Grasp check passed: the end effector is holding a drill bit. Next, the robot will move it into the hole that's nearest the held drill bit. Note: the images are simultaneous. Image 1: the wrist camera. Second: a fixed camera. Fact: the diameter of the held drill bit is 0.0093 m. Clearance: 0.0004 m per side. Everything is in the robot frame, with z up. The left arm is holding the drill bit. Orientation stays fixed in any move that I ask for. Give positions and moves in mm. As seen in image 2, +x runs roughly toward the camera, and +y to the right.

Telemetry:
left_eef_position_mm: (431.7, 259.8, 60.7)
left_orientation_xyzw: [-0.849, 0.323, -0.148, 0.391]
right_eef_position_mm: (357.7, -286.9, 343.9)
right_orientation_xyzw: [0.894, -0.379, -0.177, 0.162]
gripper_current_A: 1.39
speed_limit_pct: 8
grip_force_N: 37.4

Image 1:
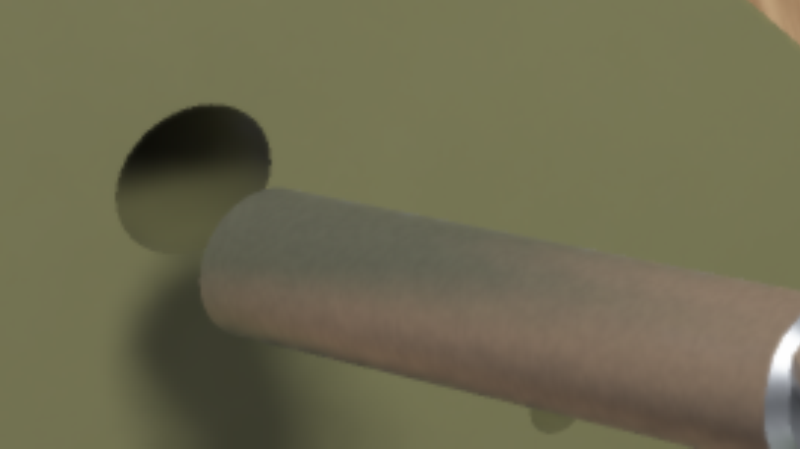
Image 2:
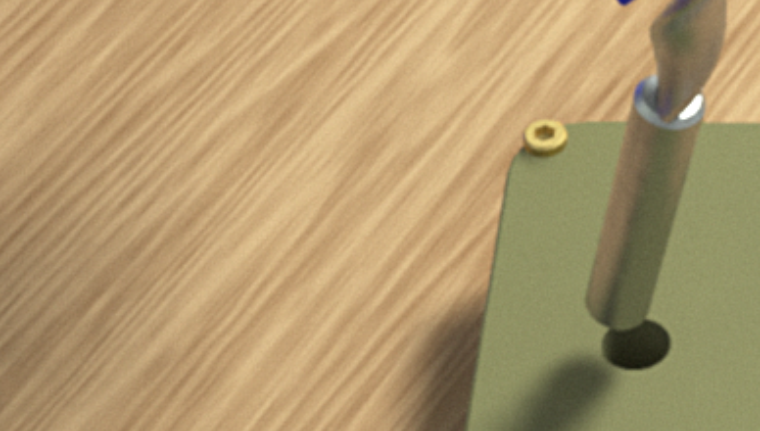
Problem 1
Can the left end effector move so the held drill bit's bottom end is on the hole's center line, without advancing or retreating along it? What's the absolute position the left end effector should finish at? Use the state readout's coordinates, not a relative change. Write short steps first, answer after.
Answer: Now at (431.7, 259.8, 60.7)
Move by (-1.3, 2.1, 0.0)
x: 431.7 - 1.3 = 430.4
y: 259.8 + 2.1 = 261.9
z: 60.7 + 0.0 = 60.7
So: (430.4, 261.9, 60.7)
